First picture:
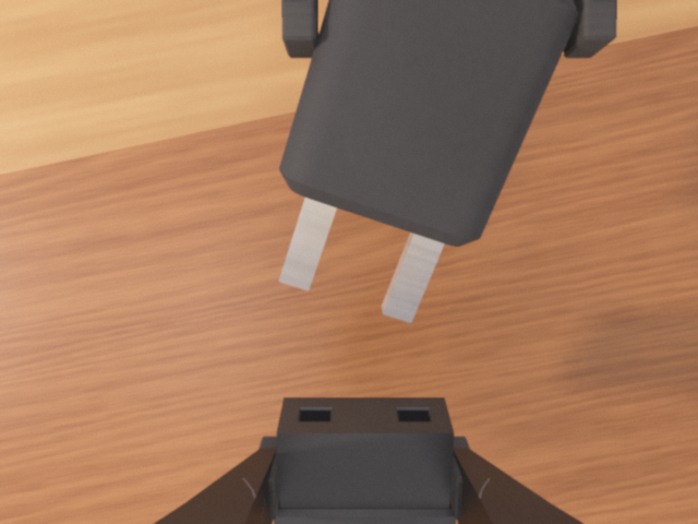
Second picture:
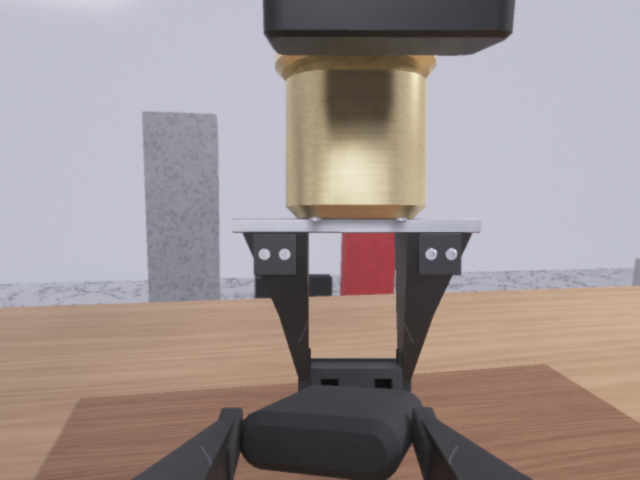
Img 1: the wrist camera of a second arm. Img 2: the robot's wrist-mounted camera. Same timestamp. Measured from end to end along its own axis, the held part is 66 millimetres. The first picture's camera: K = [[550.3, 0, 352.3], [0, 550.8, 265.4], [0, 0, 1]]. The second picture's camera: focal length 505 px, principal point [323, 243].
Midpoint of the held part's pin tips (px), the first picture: [345, 300]
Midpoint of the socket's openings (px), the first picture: [364, 414]
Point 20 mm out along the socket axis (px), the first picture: [365, 333]
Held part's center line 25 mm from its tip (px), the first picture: [387, 186]
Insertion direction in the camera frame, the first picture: [0.00, 0.94, 0.34]
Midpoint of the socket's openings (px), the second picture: [356, 385]
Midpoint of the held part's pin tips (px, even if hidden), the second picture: [374, 397]
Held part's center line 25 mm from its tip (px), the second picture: [356, 412]
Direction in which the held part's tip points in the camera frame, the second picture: [0.32, 0.11, 0.94]
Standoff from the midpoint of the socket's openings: 27.7 mm
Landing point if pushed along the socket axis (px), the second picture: [366, 384]
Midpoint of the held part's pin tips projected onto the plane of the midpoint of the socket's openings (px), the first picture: [346, 414]
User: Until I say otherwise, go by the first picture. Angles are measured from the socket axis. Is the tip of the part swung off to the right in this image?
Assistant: No.
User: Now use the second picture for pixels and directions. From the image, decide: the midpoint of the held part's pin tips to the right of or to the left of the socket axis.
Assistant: Right
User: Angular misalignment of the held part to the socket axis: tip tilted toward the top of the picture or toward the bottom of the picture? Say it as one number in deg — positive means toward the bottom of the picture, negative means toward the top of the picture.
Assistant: 0
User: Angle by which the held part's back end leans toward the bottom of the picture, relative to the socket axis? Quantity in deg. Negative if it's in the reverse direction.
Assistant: 0
